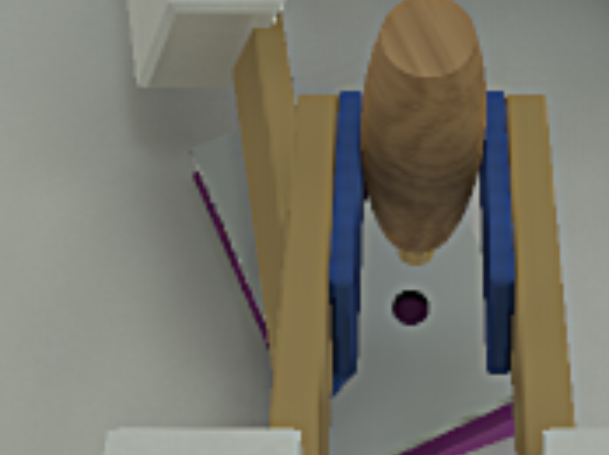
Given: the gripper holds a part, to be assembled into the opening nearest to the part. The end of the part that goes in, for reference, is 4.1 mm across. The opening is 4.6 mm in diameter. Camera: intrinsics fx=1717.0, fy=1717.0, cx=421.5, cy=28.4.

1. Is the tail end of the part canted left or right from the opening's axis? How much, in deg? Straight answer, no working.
Right, 1.5°
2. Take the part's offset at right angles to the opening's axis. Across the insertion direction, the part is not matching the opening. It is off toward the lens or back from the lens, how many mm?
Toward the lens, 3.1 mm.
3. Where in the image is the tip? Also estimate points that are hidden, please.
(415, 248)
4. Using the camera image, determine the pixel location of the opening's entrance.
(410, 307)
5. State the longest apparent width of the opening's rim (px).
37 px
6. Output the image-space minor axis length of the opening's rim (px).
35 px
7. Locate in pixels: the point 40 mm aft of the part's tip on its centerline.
(426, 76)
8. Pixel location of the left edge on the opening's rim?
(392, 307)
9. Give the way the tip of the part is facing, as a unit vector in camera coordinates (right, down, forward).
[-0.03, 0.48, 0.87]
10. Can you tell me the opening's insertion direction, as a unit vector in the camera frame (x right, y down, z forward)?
[0.00, 0.47, 0.88]
